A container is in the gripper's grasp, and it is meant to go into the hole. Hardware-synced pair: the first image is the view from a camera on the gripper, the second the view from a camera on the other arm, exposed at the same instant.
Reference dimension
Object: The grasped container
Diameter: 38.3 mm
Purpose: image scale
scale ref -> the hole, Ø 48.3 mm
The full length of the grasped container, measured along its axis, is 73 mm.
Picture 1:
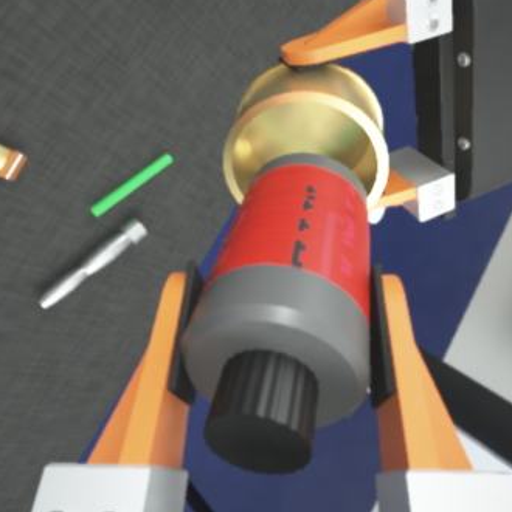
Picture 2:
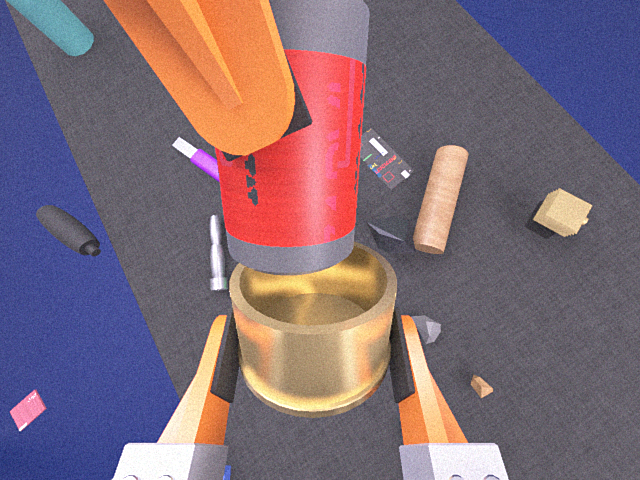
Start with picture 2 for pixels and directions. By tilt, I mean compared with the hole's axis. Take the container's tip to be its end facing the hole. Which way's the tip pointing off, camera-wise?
Toward the camera.

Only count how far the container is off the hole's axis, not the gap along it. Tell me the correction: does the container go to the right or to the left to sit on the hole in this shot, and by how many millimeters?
To the right, 6.7 millimeters
